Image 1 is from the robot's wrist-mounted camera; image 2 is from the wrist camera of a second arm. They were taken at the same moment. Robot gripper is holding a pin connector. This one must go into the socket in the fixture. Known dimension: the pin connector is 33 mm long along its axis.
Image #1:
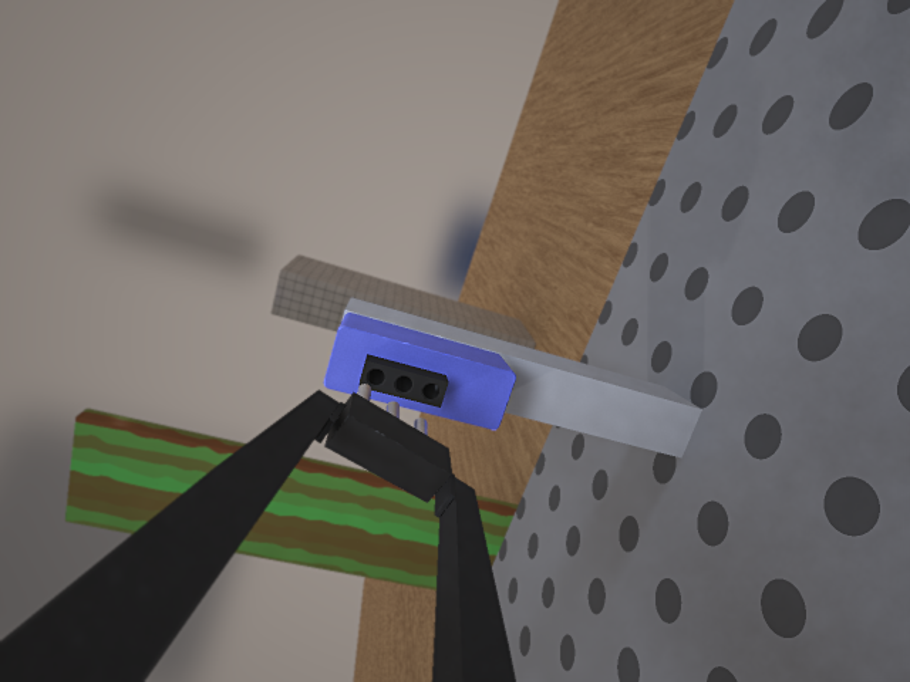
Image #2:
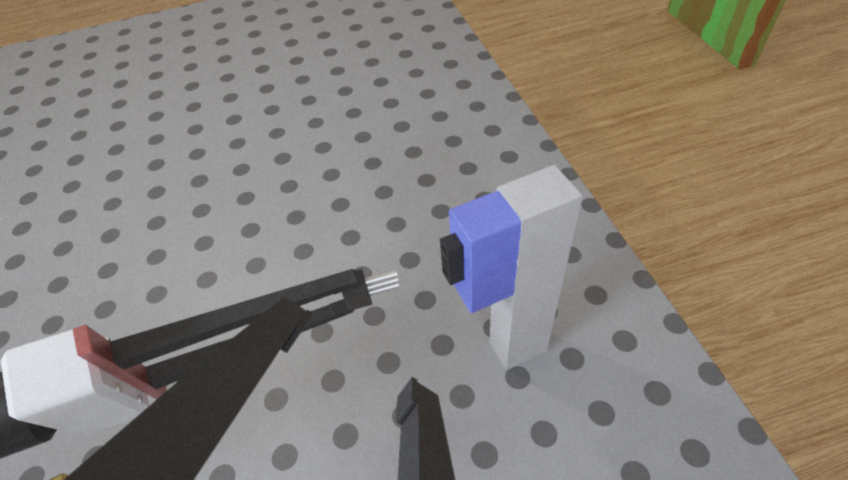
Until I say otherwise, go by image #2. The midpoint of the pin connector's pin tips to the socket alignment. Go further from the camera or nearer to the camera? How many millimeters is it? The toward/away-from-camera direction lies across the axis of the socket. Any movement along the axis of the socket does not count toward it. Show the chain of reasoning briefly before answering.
Image #2: leading end at x=397, y=279, socket at x=445, y=263
Image #1: leading end at x=393, y=406, socket at x=404, y=384
Let g be the gap along the axis, d the offset away from image #2's camera, and s the offset downward in image #2
s ≈ -2.1 mm
In image #2 it looks 30.3 mm out along the axis: 0.97 g + 0.22 d = 30.3
In image #1 it looks 7.6 mm out along the axis: 0.31 g + 0.77 d - 0.55 s = 7.6
Solving: g = 32.3 mm, d = -4.6 mm
Answer: 4.6 mm further

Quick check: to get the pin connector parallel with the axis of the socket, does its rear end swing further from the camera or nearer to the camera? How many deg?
5° nearer

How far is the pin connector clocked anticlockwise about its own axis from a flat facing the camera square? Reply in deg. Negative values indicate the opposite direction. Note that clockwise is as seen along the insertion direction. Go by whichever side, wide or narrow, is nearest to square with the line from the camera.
16

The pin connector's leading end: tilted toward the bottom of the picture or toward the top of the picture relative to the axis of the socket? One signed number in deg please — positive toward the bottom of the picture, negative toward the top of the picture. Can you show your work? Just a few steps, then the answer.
Leading end at x=397, y=279
30 mm back along its center line: x=349, y=292
If it were straight, that would be at x=351, y=298
The difference has a component of 6.0 px toward the top of the picture
At about 1.68 px/mm, that's 6.0 / 1.68 = 3.6 mm
Its rear end leans asin(3.6 / 30) = 7° that way, so its leading end points toward the bottom of the picture
Answer: 7

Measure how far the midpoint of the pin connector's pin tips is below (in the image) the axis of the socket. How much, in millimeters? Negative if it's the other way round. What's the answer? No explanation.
-2.1

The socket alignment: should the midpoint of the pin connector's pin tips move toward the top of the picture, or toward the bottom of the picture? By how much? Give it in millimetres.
2.1 mm down

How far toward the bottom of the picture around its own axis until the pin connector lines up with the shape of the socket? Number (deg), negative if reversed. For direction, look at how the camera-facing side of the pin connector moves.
-19

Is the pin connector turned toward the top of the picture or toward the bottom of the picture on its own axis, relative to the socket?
down
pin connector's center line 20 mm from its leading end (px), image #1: x=391, y=437
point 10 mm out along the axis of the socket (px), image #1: x=404, y=392
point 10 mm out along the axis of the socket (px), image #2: x=430, y=269
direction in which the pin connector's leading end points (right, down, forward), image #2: [0.96, -0.26, 0.10]
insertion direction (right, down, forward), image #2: [0.91, -0.37, 0.20]
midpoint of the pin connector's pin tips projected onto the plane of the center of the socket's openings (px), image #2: x=445, y=259
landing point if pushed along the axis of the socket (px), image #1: x=392, y=379
